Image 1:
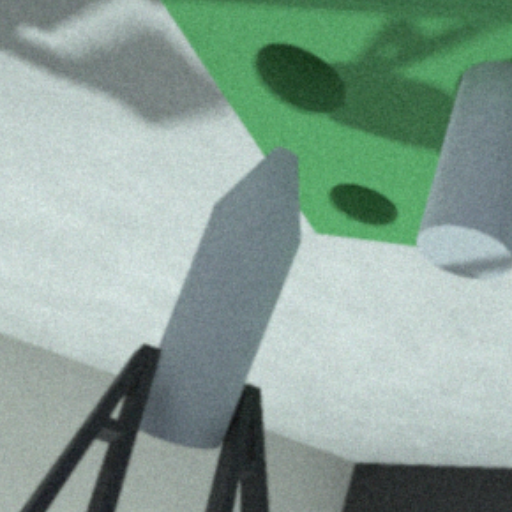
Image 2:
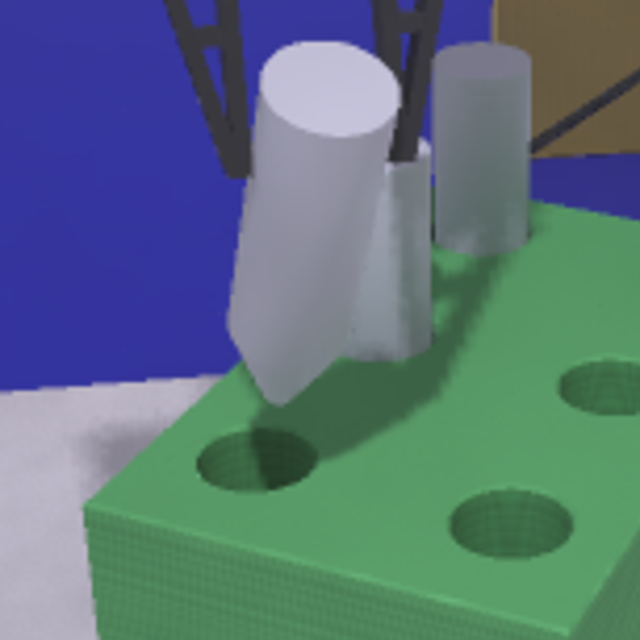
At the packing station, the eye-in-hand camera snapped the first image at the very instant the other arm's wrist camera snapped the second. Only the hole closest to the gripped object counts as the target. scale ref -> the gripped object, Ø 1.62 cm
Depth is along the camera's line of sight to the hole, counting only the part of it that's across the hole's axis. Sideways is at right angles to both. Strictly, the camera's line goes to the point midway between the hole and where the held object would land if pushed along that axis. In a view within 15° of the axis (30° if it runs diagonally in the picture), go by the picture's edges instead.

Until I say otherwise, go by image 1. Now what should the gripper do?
Tilt the gripped object's tail end 22° to the near side, pivoting on its tip. Shift the gripped object 2 mm left and 4 mm to the near side. Then slide it straight in.
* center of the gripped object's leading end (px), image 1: [287, 151]
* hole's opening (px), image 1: [300, 82]
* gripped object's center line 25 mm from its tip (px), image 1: [238, 274]
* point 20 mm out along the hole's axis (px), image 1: [267, 170]
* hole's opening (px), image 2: [256, 456]
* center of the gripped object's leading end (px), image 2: [278, 393]
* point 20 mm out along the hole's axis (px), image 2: [248, 334]
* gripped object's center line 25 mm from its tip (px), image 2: [299, 272]
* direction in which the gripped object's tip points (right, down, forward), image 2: [-0.21, 0.64, 0.74]
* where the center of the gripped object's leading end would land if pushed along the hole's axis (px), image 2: [282, 466]
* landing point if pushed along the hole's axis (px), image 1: [306, 100]

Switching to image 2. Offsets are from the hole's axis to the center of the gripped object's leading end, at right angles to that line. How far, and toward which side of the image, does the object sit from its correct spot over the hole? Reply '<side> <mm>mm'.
right 3mm

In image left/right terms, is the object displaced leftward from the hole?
No

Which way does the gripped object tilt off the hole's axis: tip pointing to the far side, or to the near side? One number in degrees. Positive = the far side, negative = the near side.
21

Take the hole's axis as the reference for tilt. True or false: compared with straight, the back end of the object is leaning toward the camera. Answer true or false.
true
